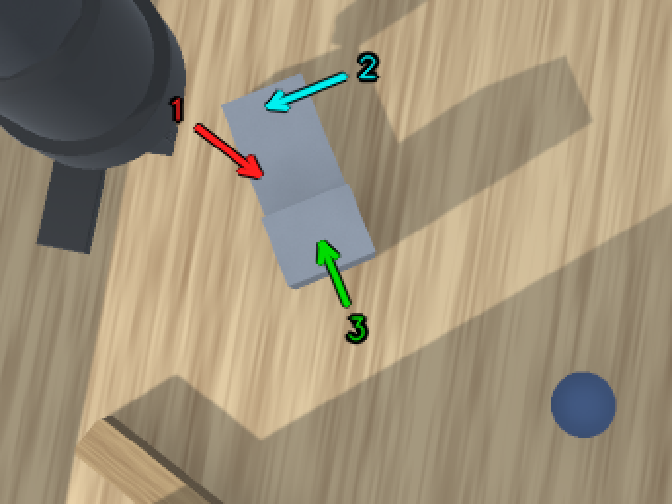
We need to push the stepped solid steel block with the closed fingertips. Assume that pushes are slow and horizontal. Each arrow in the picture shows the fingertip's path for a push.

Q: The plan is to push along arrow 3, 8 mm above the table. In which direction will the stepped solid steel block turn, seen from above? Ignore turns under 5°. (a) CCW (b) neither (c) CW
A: b
